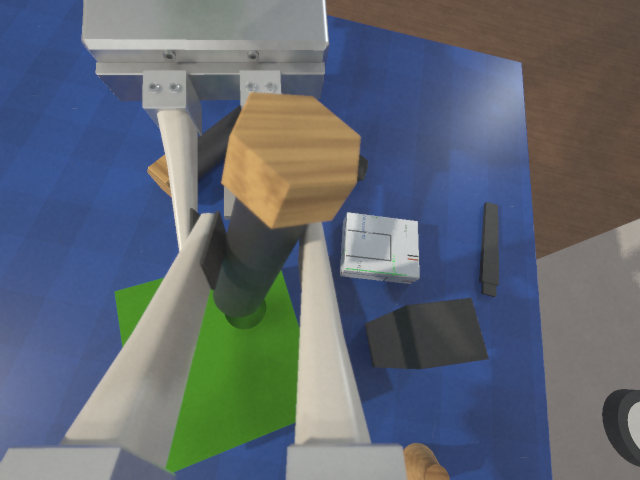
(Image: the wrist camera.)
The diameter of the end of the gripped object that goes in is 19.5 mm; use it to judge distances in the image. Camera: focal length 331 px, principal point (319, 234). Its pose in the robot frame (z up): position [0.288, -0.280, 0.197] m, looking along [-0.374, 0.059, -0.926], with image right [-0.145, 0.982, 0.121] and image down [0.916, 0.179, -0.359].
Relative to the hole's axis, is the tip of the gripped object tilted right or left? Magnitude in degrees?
Left, 13°

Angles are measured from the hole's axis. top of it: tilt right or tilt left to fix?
left

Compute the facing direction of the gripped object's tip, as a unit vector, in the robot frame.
[0.23, -0.20, -0.95]

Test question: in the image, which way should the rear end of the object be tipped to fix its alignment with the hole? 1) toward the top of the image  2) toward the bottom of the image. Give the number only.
2

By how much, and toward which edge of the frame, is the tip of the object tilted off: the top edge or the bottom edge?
12° toward the bottom edge

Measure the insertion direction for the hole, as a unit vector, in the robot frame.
[0.00, 0.00, -1.00]

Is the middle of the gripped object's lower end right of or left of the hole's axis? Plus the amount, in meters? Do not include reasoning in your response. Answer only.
0.000 m

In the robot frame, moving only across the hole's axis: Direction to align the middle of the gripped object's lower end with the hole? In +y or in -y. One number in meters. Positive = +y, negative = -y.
0.000
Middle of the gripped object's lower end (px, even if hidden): (238, 294)
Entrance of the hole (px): (245, 307)
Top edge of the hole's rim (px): (246, 287)
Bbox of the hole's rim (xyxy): [224, 287, 266, 329]
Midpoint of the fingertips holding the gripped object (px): (263, 224)
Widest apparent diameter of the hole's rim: 43 px
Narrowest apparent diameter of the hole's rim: 41 px
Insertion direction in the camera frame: [-0.12, 0.36, 0.93]
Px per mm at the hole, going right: 2.1
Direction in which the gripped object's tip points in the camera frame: [-0.34, 0.52, 0.78]

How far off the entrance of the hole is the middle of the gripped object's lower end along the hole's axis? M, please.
Unclear when looking along the axis: probably 0.029 to 0.047 m. A side view would settle it.
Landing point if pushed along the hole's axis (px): (245, 307)
